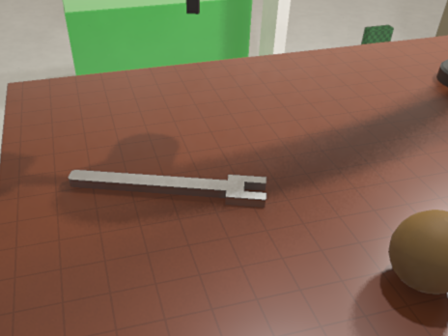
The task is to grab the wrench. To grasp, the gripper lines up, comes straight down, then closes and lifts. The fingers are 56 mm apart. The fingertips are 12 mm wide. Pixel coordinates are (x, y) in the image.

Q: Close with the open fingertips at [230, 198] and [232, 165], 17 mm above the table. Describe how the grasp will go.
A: The fingers miss it, and close on air.
